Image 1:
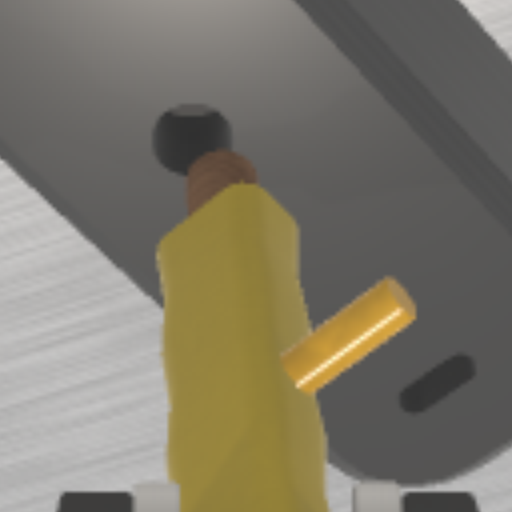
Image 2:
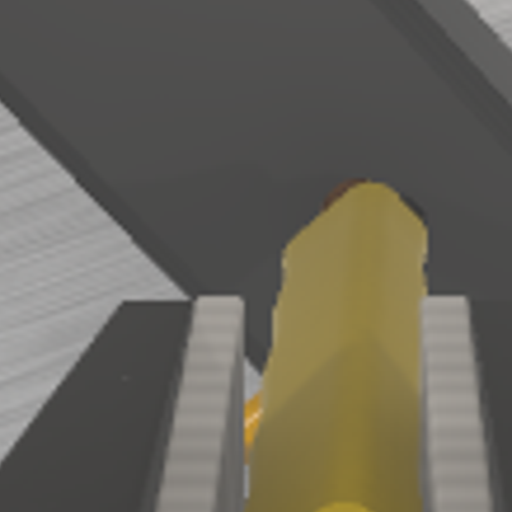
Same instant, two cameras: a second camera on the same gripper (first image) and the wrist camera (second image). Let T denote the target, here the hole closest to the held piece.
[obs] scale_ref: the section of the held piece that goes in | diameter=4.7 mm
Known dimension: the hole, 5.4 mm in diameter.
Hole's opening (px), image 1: (192, 140)
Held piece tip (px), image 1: (221, 180)
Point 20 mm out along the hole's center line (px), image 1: (195, 315)
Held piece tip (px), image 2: (358, 213)
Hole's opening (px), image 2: (388, 232)
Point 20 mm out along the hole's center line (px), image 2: (391, 330)
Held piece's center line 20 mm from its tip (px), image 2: (349, 316)
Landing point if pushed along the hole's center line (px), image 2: (358, 205)
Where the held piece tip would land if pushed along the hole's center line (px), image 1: (221, 165)
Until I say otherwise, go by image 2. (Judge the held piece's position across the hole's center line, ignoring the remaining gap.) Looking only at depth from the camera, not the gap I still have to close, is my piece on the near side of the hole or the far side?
It's on the near side.
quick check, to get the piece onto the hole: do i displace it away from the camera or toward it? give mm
away from the camera, 1.9 mm
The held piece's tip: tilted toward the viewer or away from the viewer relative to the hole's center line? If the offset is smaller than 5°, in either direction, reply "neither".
neither
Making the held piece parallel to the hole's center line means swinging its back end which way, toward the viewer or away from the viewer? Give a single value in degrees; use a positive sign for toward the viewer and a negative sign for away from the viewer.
1
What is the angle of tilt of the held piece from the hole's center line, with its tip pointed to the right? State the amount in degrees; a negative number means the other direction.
1
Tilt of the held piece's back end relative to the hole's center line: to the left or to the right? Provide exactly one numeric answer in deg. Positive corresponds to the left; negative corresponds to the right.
1
